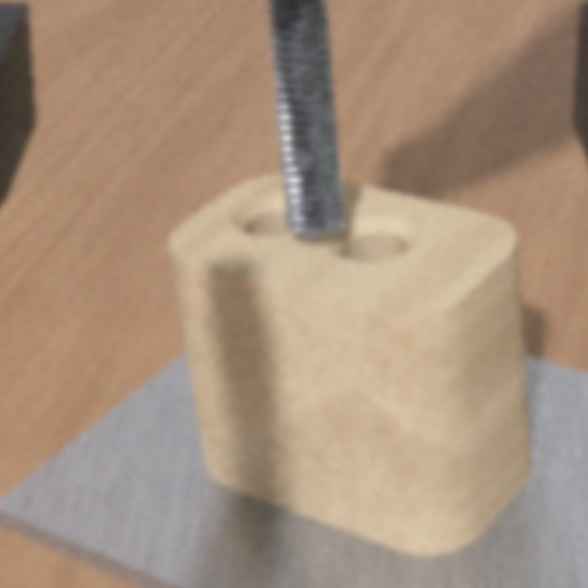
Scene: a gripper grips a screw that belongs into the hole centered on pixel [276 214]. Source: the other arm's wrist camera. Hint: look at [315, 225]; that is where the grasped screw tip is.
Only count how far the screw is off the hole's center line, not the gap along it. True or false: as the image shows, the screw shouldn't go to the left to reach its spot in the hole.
False
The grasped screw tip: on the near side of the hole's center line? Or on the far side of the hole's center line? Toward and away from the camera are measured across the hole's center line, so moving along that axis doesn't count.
near side
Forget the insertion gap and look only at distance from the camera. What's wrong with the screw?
Too close to the camera.
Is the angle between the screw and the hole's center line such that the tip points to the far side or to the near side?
near side
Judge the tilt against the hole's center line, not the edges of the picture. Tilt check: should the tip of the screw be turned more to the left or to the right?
right
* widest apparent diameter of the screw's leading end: 58 px
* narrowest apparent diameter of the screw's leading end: 23 px
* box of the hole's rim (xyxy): [244, 199, 308, 230]
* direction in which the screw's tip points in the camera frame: [0.08, 0.95, 0.31]
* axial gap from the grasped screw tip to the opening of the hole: 3 mm
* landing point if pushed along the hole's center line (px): [317, 241]
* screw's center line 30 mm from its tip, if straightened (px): [295, 57]
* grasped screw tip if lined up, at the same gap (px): [274, 199]
